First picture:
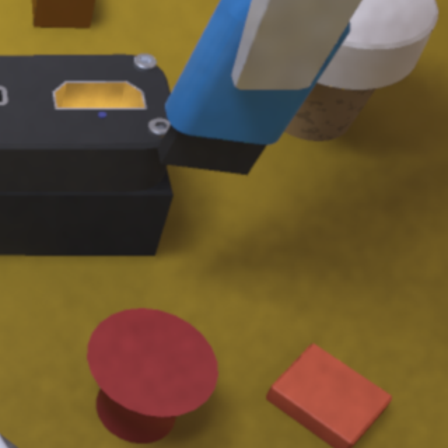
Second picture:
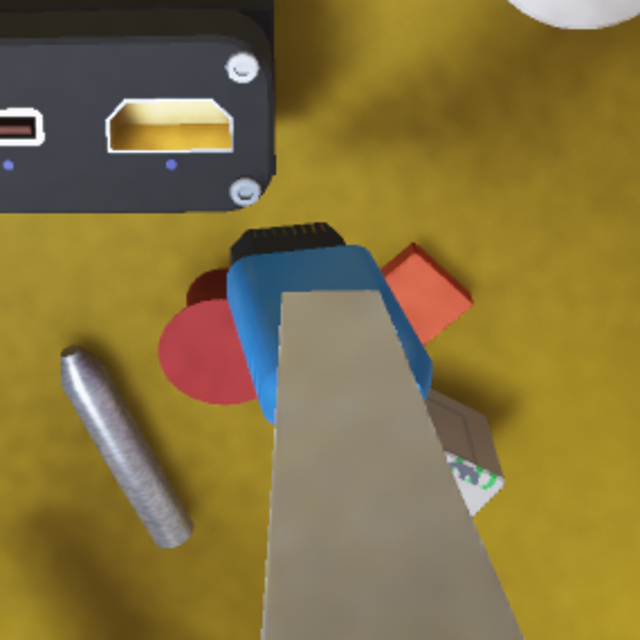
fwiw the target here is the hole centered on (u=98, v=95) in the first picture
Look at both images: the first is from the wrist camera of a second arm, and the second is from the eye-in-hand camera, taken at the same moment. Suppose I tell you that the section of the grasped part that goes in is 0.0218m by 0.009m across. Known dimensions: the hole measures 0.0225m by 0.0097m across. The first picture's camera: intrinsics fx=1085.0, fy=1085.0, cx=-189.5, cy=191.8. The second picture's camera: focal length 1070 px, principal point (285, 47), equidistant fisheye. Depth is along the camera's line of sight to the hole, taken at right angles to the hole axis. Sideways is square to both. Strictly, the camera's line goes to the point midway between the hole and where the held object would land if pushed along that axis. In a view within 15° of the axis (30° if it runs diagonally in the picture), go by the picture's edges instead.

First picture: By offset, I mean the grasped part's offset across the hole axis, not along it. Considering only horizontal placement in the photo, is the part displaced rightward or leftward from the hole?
It's displaced rightward.
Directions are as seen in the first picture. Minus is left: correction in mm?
-28.0 mm
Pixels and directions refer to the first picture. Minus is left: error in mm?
28.0 mm
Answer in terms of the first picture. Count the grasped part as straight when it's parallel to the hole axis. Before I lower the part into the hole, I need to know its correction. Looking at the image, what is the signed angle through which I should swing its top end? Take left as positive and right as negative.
10°
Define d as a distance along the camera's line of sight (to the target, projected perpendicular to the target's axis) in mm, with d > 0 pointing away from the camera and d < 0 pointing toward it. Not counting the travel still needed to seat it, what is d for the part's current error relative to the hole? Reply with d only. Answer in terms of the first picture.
-16.4
